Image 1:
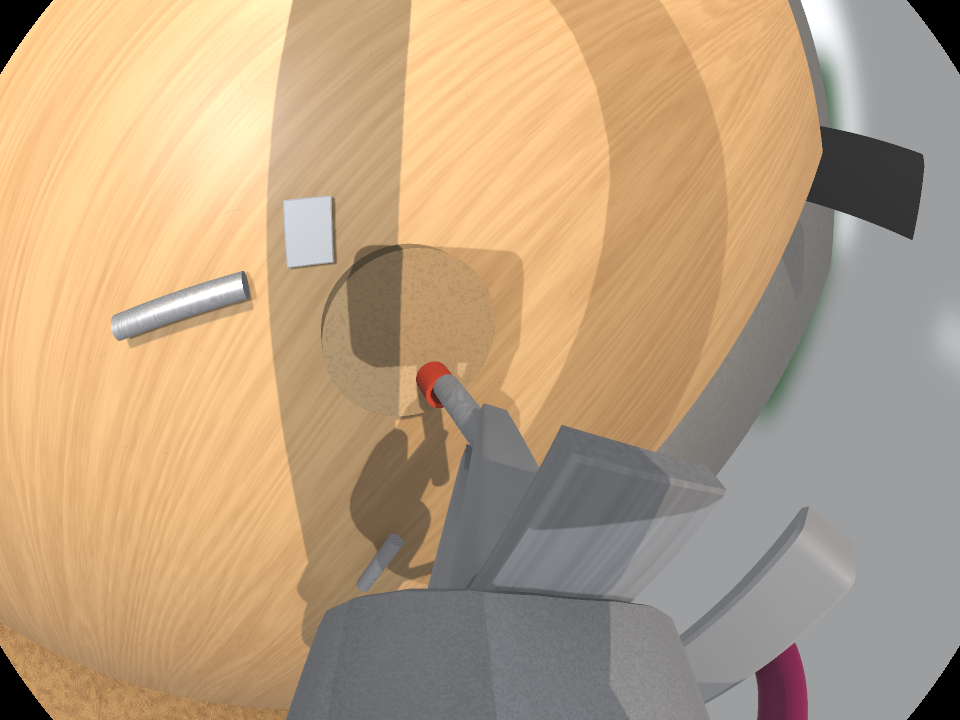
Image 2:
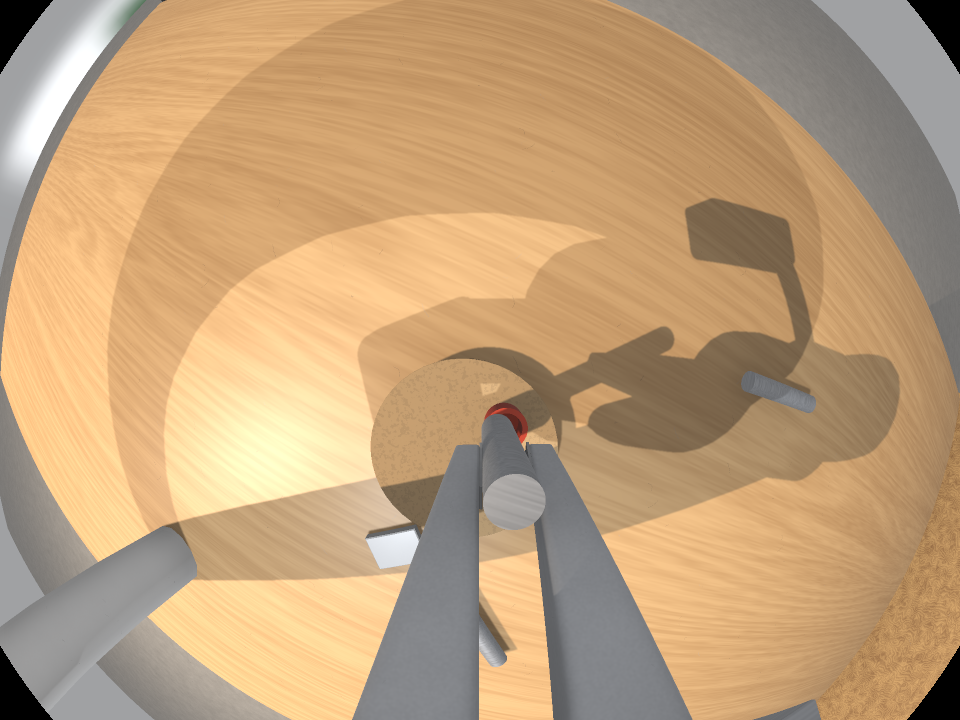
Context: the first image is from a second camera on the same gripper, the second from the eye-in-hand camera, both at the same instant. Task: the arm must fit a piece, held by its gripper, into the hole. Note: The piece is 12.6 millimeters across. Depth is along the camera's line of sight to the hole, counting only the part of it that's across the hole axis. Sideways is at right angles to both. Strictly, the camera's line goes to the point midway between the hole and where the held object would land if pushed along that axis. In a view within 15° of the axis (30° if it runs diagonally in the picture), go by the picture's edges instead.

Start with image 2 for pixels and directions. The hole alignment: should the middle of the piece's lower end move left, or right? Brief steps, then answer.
Tip at [497, 429], hole at [506, 429]
Gap along the axis ≈ 0.2 mm
Pushed straight in, it lands at [497, 429]
Its miss has a component of 9.2 px left
Scale that way ≈ 2.48 px/mm
Offset = 9.2 / 2.48 = 3.7 mm
Answer: Right

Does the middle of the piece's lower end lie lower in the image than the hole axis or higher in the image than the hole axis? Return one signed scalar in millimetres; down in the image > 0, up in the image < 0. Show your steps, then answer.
Tip at [497, 429], hole at [506, 429]
Gap along the axis ≈ 0.2 mm
Pushed straight in, it lands at [497, 429]
Its miss has a component of 0.3 px up in the image
Scale that way ≈ 2.42 px/mm
Offset = 0.3 / 2.42 = 0.1 mm
Answer: -0.1

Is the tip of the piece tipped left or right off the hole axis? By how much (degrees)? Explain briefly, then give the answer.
Tip at [497, 429]
50 mm back along its center line: [506, 468]
If it were straight, that would be at [506, 468]
The difference has a component of 0.0 px right
At about 3.83 px/mm, that's 0.0 / 3.83 = 0.0 mm
Its tail end leans asin(0.0 / 50) = 0° that way
Answer: 0°

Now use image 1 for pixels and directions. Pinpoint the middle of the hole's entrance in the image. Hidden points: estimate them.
[443, 392]

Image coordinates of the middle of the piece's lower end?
[446, 386]

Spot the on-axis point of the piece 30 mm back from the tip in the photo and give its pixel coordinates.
[473, 422]

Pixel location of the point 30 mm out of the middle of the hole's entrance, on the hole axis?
[469, 429]

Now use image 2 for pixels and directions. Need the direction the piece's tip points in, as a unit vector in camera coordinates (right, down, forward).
[0.00, -0.01, 1.00]

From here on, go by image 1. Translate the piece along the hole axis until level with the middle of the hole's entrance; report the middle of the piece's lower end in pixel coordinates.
[445, 385]
